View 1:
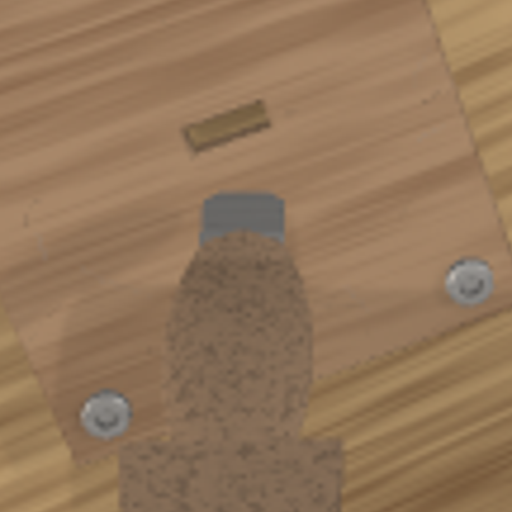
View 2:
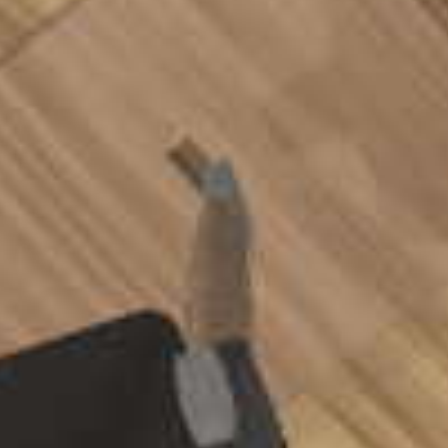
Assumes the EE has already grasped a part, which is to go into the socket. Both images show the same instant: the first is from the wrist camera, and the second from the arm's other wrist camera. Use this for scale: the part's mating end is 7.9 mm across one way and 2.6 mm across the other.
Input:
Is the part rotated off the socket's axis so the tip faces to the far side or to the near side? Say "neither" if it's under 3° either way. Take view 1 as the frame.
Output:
neither
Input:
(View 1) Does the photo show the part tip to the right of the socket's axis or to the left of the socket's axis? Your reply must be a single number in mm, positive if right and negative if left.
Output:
+1.3
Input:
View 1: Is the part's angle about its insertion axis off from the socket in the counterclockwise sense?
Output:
No.
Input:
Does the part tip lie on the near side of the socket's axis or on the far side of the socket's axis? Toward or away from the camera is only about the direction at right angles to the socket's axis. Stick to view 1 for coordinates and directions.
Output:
Far side
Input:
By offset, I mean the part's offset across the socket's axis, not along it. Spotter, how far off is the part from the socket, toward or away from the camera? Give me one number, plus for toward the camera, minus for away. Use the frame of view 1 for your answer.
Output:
-4.2 mm
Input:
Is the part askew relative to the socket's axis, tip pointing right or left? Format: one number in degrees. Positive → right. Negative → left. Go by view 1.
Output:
+2.8
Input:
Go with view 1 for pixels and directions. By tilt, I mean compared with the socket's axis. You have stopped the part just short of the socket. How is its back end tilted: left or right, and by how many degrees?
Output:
Left, 2.8°
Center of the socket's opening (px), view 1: (227, 130)
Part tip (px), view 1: (244, 200)
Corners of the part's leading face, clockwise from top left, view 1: (218, 192), (270, 192), (270, 207), (218, 207)
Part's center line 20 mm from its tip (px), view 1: (240, 300)
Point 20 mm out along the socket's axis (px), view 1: (232, 213)
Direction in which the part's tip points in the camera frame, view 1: [-0.10, -0.29, 0.95]
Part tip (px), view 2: (229, 181)
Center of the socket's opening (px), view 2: (202, 174)
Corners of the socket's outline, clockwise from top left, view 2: (167, 155), (188, 139), (238, 193), (216, 209)
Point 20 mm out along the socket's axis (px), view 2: (187, 258)
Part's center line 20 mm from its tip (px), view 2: (223, 278)
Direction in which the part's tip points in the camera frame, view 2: [-0.10, -0.29, 0.95]
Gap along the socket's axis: 8.1 mm
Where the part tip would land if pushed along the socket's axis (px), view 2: (233, 151)
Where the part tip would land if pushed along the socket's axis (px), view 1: (242, 167)
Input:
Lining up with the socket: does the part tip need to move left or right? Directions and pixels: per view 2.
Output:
Left
